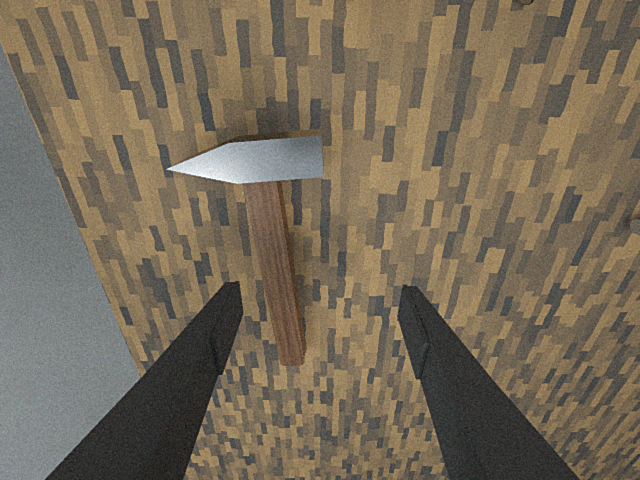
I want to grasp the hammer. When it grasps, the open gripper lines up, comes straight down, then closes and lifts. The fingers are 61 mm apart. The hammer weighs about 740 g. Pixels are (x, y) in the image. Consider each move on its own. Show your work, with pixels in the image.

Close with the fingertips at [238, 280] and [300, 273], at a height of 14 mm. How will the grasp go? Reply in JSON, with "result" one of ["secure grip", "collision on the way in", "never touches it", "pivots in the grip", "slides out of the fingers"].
Way in: clear.
The fingers overlap it by 8 mm from their tips.
Width at the pads: 29 mm
Once gripped, the pads press on it about 10° from head-on.
Weight: about 740 g
Center of mass: [264, 173], 101 mm horizontally from the middle of where it's gripped
That's more twist than the pads can resist.
Answer: {"result": "pivots in the grip"}

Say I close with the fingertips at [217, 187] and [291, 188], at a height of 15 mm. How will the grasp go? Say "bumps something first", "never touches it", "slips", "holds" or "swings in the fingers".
Way in: clear.
The fingers overlap it by 8 mm from their tips.
Width at the pads: 27 mm
Once gripped, the pads press on it head-on.
Weight: about 740 g
Center of mass: [264, 173], 13 mm horizontally from the middle of where it's gripped
The pads can hold that.
Answer: holds
